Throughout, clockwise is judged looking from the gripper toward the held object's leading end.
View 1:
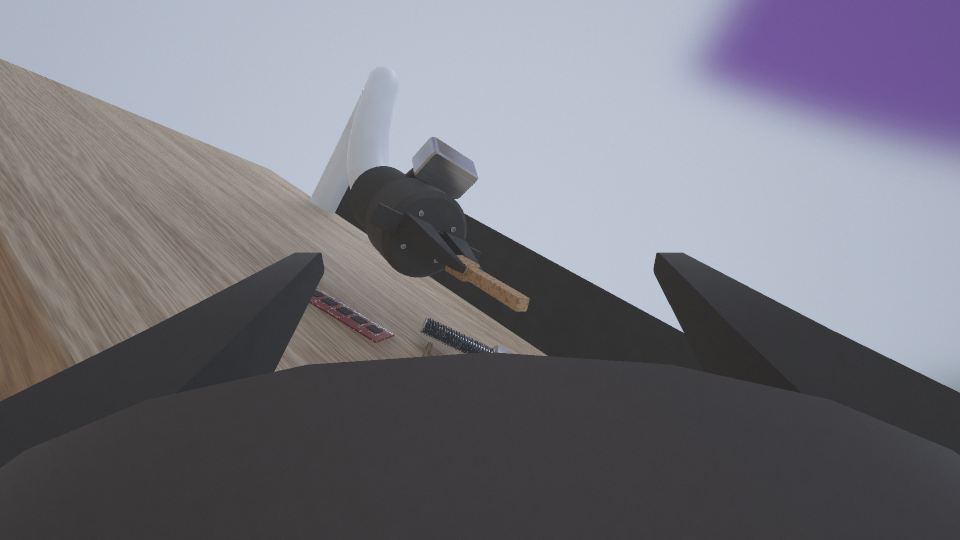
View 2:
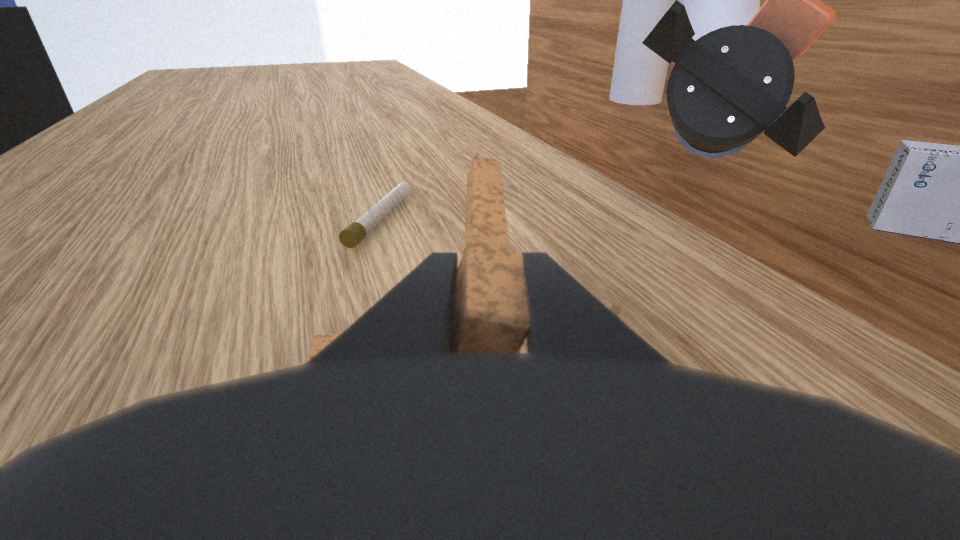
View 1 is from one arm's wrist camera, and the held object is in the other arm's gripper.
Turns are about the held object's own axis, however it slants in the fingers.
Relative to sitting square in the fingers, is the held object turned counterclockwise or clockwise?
Clockwise
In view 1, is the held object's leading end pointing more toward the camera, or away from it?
Toward
